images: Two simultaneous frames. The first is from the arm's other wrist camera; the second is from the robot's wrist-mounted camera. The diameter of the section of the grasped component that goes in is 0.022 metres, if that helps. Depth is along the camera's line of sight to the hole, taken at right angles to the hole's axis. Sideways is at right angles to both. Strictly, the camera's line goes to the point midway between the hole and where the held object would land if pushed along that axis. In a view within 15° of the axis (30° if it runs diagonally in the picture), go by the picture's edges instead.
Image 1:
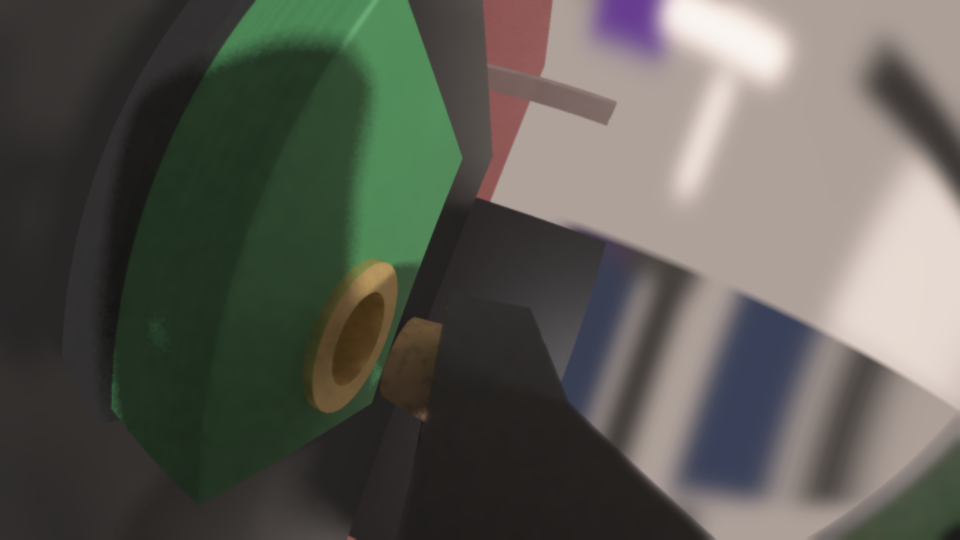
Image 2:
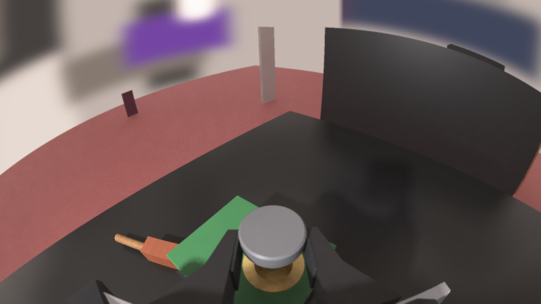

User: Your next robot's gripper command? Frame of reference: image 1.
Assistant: It's lined up and straight, so slide it straight in.
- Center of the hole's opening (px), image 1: (360, 339)
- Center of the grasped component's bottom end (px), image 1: (400, 357)
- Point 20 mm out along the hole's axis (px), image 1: (442, 375)
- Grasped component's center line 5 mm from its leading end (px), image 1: (421, 366)
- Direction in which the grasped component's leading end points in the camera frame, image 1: [-0.93, -0.33, 0.13]
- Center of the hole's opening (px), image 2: (273, 263)
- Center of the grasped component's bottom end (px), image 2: (273, 256)
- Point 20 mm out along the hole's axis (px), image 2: (273, 247)
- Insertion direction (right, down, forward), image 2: [0.03, 0.84, 0.54]
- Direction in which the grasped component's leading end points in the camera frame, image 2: [0.03, 0.84, 0.54]
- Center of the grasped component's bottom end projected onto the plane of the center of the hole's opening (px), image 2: (273, 263)
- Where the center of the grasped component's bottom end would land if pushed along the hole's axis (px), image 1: (360, 339)
